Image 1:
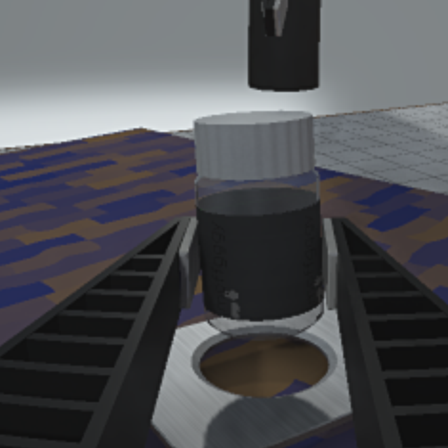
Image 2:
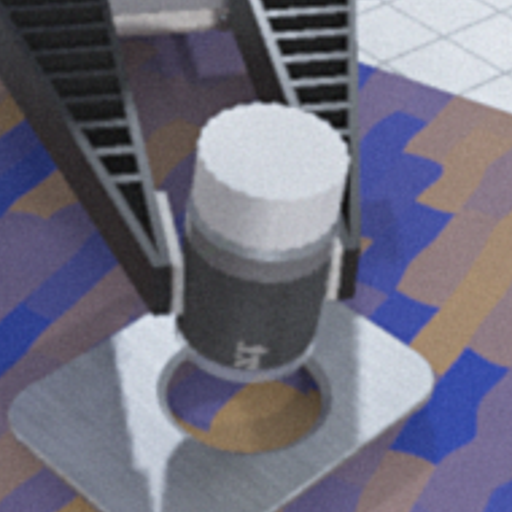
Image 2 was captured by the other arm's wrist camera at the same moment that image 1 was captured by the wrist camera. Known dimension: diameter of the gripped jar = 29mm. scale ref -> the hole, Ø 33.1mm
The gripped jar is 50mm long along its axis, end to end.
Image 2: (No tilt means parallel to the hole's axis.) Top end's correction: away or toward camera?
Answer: away
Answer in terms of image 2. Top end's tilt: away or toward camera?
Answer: toward
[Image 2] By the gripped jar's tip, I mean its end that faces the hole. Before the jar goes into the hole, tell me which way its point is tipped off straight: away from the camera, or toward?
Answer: Away
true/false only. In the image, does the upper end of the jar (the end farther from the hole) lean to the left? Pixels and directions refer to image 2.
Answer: false
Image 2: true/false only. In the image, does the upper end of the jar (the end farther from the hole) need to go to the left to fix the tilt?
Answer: true
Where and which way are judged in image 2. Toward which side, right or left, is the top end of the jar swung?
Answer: right
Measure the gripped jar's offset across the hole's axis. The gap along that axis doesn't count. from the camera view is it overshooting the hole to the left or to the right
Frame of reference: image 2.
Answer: to the left
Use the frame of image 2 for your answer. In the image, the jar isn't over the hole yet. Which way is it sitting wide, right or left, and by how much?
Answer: Left, 1.1 mm
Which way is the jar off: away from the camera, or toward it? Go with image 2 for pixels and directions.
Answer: away
